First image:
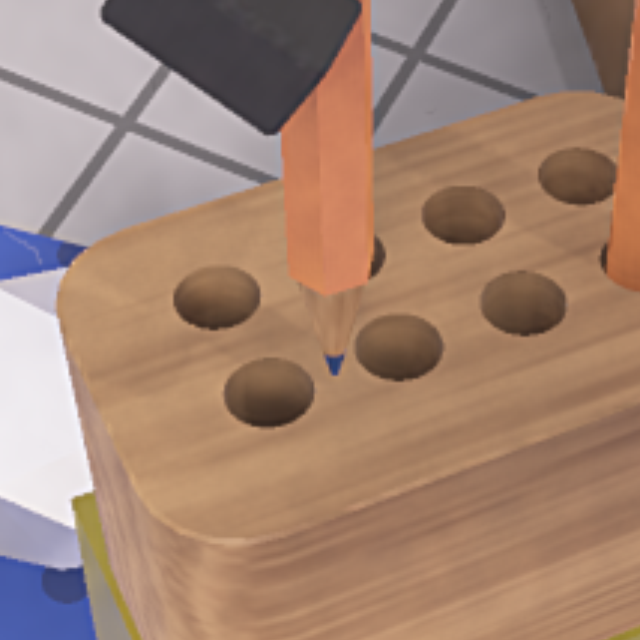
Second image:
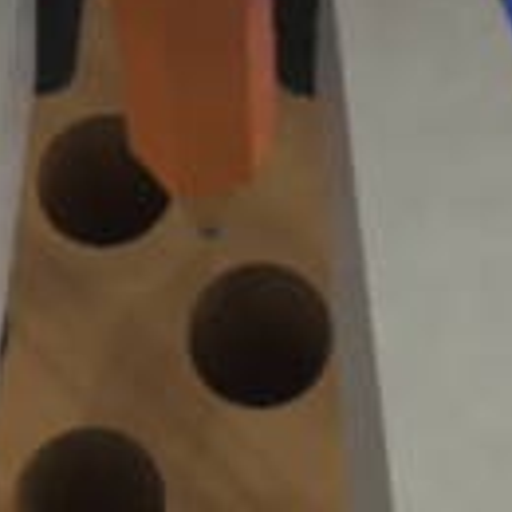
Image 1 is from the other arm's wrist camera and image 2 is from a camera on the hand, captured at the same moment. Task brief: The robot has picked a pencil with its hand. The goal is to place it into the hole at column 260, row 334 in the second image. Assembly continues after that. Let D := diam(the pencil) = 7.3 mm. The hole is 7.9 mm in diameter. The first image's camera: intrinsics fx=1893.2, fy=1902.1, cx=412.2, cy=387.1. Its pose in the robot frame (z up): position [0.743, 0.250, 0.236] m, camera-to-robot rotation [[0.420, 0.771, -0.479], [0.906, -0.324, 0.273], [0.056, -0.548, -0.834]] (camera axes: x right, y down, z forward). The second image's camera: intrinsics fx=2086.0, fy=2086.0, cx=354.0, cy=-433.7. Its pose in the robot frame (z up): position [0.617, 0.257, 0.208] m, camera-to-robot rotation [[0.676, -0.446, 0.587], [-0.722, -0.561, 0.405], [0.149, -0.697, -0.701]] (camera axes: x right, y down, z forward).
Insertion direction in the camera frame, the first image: [0.00, 0.65, 0.76]
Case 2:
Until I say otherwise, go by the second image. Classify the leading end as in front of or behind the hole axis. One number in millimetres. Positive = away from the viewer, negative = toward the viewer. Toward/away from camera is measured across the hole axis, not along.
4.9
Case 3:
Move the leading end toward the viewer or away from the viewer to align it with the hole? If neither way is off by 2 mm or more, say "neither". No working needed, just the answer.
Toward
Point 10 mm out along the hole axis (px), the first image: [261, 313]
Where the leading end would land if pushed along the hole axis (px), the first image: [335, 383]
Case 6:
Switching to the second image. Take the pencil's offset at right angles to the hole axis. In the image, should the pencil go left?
No
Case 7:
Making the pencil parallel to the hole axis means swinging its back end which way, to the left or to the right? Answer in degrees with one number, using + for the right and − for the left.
2
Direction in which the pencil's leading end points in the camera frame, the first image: [-0.01, 0.67, 0.74]
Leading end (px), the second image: [209, 232]
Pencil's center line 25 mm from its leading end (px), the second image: [194, 21]
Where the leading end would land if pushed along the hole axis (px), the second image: [209, 242]
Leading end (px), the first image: [335, 372]
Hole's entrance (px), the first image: [269, 392]
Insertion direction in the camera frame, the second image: [-0.06, 0.63, 0.77]
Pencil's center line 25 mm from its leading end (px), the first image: [327, 148]
